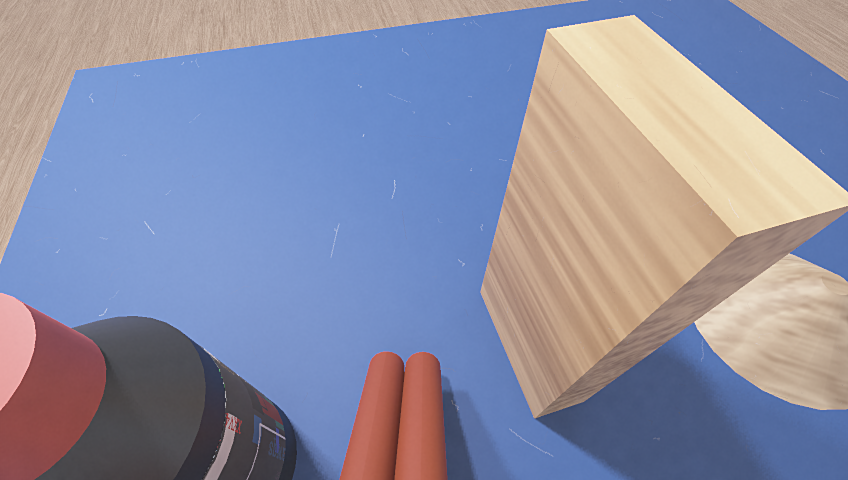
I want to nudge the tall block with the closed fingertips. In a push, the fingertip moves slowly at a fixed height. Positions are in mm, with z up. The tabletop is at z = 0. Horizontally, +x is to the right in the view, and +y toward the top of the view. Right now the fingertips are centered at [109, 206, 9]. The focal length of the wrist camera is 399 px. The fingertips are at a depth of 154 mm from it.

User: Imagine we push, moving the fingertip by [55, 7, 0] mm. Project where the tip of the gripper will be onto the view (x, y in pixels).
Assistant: [545, 356]

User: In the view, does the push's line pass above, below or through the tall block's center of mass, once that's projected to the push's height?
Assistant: Below it

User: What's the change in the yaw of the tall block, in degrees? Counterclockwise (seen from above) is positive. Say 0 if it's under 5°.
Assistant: 43

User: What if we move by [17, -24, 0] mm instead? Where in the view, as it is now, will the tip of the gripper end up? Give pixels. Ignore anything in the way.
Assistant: [450, 444]

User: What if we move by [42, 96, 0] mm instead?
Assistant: [490, 189]
